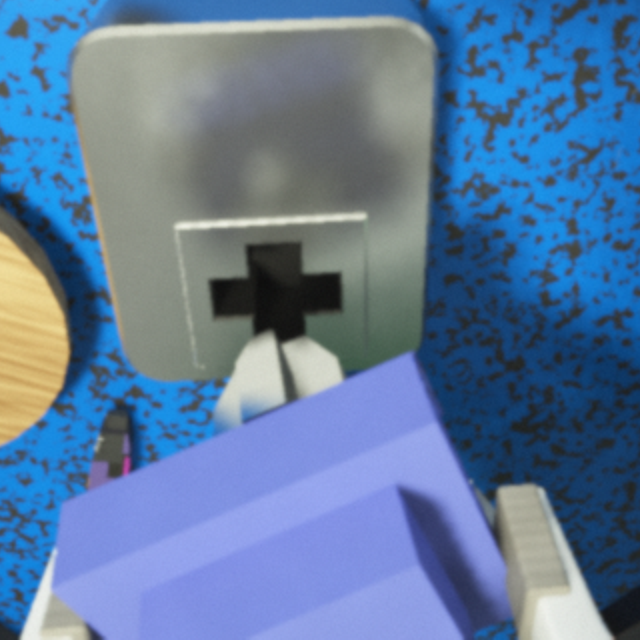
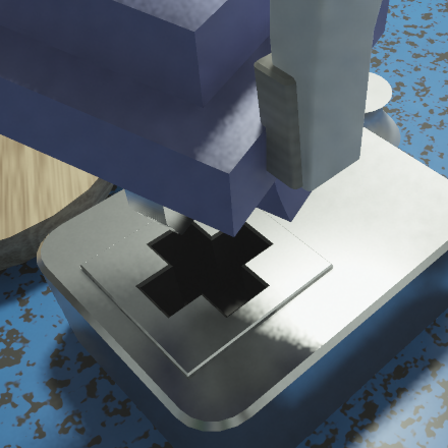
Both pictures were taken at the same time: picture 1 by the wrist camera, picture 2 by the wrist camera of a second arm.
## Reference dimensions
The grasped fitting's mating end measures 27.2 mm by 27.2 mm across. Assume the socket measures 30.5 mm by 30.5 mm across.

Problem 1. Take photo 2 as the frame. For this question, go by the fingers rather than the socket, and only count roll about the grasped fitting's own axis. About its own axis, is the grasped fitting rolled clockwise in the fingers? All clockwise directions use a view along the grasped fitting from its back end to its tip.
No
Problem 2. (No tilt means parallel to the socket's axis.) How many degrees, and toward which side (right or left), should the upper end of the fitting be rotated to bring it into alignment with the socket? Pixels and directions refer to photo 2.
3° to the left
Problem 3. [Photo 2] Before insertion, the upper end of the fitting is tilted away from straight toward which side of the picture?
Right
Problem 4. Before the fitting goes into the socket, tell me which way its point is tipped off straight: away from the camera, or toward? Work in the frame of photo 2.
Away
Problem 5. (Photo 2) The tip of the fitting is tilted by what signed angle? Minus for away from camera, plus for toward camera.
-7°
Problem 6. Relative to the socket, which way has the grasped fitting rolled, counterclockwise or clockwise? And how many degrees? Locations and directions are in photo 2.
Counterclockwise, 20°
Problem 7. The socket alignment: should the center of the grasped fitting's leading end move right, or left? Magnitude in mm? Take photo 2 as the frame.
Right, 0.1 mm
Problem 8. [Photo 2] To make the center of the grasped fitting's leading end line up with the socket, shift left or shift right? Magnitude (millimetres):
Right, 0.1 mm
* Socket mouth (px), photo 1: (277, 296)
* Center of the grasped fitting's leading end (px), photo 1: (276, 357)
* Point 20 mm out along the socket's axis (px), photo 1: (276, 356)
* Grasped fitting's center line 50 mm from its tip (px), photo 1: (312, 579)
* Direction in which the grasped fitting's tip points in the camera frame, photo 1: [-0.20, -0.47, 0.86]
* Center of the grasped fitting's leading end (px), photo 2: (192, 206)
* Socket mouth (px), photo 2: (206, 264)
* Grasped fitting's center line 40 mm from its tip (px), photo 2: (169, 60)
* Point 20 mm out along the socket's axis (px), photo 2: (192, 206)
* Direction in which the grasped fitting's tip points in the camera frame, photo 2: [-0.10, 0.59, 0.80]
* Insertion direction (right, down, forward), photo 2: [-0.02, 0.66, 0.75]
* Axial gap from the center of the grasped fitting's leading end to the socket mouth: 20.2 mm
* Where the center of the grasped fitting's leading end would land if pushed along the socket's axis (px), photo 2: (206, 264)
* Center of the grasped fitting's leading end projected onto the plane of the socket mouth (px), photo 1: (276, 297)
